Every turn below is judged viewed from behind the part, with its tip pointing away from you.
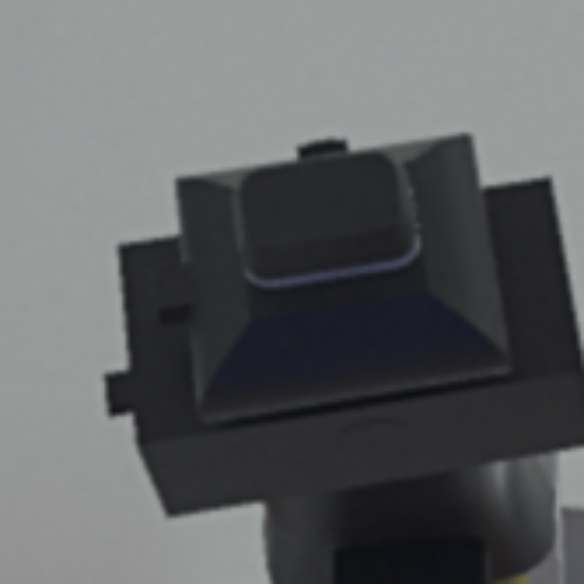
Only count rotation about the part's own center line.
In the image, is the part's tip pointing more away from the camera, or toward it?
Toward

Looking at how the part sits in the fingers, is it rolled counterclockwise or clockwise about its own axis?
Clockwise
